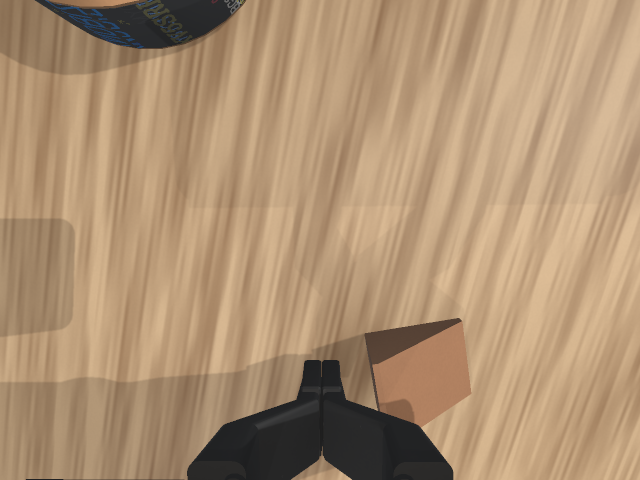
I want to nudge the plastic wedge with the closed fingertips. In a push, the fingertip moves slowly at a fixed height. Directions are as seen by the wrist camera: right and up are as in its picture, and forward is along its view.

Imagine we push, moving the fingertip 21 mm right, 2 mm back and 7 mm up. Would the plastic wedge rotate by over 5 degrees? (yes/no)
yes

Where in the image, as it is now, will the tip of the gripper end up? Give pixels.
(380, 371)

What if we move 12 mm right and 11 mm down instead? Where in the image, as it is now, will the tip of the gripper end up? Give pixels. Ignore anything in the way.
(355, 422)
